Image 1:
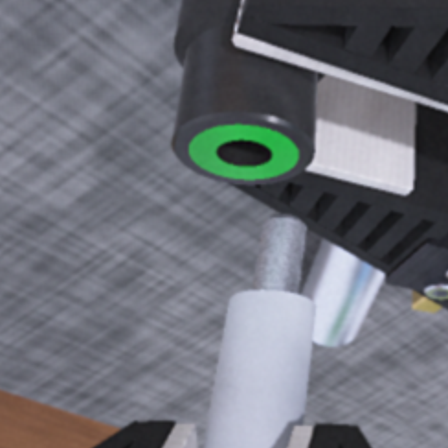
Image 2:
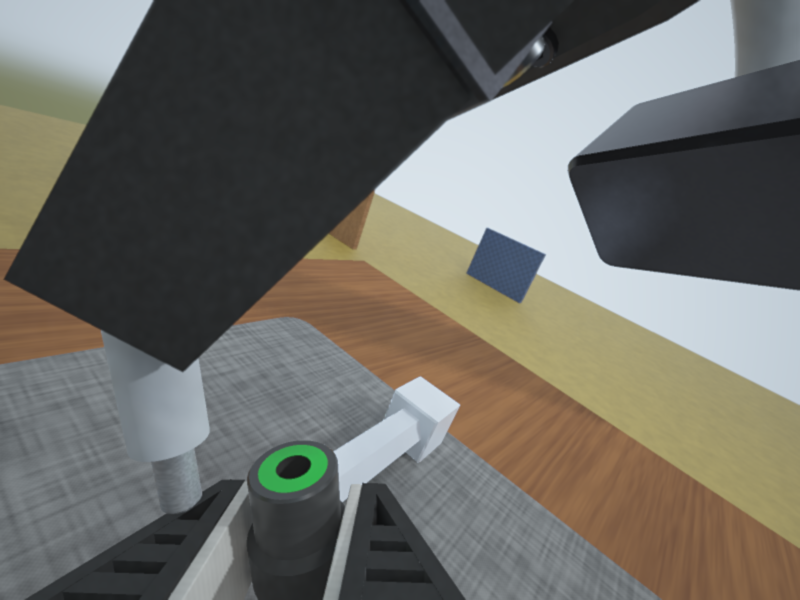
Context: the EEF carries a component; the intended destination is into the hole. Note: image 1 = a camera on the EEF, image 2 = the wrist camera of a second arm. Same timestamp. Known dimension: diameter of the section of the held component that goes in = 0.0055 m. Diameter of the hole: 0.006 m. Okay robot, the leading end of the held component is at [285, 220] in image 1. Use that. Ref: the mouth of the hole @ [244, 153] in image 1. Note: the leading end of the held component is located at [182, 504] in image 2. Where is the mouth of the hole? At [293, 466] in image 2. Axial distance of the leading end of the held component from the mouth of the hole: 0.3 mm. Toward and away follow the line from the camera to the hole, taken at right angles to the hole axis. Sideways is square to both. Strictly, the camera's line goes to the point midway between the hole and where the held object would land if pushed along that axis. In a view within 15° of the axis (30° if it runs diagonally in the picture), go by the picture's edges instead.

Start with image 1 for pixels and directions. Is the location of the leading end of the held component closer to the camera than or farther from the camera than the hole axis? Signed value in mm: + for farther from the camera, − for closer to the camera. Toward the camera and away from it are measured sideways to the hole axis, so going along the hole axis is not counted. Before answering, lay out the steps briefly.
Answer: Image 1: leading end at [285, 220], hole at [244, 153]
Image 2: leading end at [182, 504], hole at [293, 466]
Let g be the gap along the axis, d the offset away from image 1's camera, and s the offset to the right in image 1
s ≈ 5.3 mm
In image 1 it looks 8.2 mm out along the axis: 0.86 g + 0.5 d - 0.02 s = 8.2
In image 2 it looks -16.5 mm across the axis (right is positive): -0.99 d - 0.13 s = -16.5
Solving: g = 0.4 mm, d = 16.0 mm
Answer: 16.0
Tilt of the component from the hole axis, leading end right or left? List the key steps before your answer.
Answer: Leading end at [285, 220]
20 mm back along its center line: [261, 383]
If it were straight, that would be at [276, 382]
The difference has a component of 14.9 px left
At about 9.05 px/mm, that's 14.9 / 9.05 = 1.6 mm
Its tail end leans asin(1.6 / 20) = 5° that way, so its leading end points right
Answer: Right
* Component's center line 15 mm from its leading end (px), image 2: [165, 414]
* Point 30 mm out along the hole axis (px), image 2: [277, 301]
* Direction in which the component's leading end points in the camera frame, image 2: [0.03, 0.97, 0.23]
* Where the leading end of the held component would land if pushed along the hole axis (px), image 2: [182, 505]
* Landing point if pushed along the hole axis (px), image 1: [285, 218]
